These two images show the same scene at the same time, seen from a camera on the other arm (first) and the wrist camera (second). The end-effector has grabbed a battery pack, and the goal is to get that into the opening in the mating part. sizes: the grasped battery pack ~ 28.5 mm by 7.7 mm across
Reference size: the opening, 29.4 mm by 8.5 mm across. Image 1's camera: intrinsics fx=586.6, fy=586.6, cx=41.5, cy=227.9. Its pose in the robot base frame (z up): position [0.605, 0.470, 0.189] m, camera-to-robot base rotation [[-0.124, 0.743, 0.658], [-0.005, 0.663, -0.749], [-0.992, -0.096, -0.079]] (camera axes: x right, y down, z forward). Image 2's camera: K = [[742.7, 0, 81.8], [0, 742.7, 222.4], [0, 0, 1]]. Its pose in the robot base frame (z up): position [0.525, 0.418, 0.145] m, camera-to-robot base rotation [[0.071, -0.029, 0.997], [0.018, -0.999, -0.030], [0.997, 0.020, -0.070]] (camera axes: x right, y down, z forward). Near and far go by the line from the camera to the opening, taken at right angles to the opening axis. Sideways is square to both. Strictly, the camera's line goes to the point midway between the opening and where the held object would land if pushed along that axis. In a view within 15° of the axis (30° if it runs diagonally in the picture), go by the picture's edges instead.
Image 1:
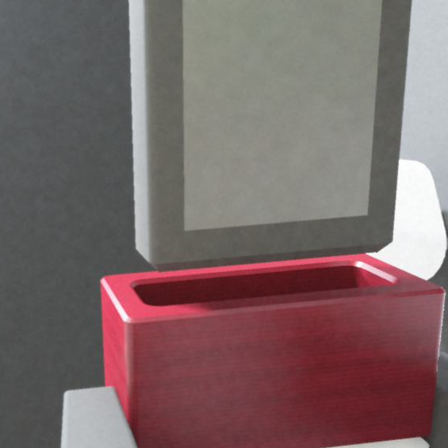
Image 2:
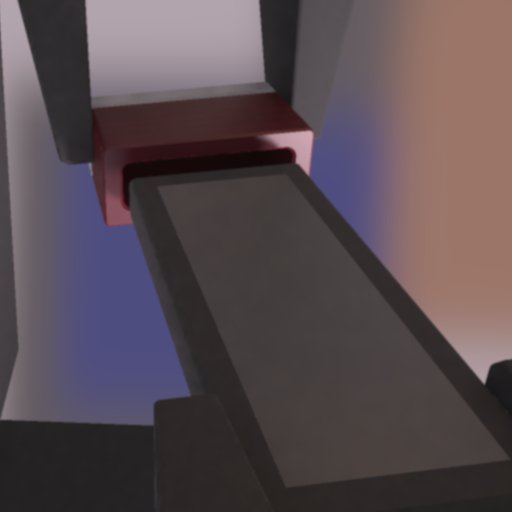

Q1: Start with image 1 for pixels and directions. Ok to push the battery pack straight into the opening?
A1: Yes. It's lined up and straight, so push it straight in.
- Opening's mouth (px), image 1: (259, 281)
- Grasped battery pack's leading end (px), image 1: (260, 256)
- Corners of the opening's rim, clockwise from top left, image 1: (130, 281), (355, 260), (400, 282), (148, 305)
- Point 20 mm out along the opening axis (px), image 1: (263, 112)
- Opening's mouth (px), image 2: (208, 179)
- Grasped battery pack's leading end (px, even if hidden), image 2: (213, 187)
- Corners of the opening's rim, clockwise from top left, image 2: (122, 164), (294, 148), (290, 193), (123, 209)
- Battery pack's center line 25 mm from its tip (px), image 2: (259, 269)
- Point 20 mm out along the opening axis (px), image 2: (242, 239)
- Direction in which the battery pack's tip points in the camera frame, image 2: [-0.11, -0.49, 0.86]
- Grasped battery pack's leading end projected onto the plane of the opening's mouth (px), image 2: (208, 179)
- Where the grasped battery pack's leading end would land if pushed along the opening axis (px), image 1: (259, 281)
